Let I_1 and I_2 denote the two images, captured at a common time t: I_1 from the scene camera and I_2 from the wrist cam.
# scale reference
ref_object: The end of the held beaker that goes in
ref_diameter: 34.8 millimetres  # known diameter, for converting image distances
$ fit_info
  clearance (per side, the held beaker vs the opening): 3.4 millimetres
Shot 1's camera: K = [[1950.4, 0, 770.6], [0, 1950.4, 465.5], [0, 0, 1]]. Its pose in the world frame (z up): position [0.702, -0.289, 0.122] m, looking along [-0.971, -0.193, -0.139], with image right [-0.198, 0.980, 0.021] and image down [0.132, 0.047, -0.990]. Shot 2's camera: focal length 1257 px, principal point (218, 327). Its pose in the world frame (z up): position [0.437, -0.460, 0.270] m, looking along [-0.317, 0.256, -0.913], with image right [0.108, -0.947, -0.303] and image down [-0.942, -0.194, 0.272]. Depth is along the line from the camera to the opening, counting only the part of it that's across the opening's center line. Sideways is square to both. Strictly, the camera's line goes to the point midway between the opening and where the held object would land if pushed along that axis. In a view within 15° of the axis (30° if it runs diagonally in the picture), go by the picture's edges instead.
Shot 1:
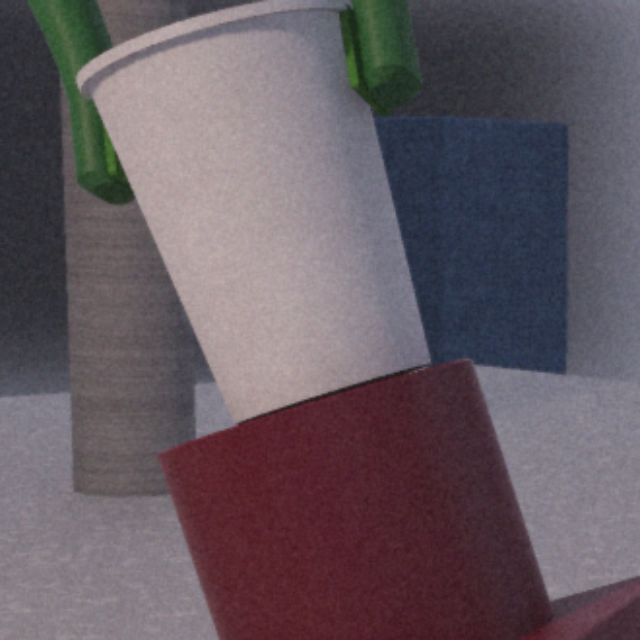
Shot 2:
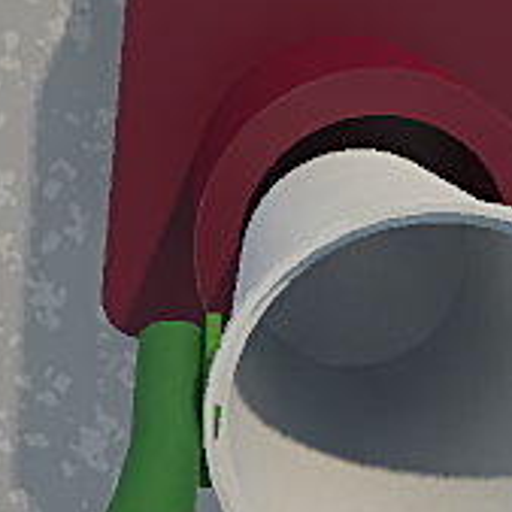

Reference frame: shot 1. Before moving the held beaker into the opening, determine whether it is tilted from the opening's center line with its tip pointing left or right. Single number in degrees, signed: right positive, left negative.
0

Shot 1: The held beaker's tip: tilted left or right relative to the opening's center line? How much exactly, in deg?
0 degrees

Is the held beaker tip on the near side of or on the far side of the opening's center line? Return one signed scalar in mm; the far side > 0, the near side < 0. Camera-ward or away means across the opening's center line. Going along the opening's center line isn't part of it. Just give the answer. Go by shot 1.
1
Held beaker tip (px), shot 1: (334, 394)
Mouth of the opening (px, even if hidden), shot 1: (317, 405)
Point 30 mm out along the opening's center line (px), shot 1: (262, 238)
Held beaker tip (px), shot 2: (355, 262)
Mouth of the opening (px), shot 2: (374, 251)
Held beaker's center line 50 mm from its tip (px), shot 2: (411, 381)
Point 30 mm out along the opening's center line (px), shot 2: (406, 311)
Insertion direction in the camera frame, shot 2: [-0.02, -0.32, 0.95]
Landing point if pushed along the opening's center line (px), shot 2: (354, 261)
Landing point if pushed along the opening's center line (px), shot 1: (336, 399)
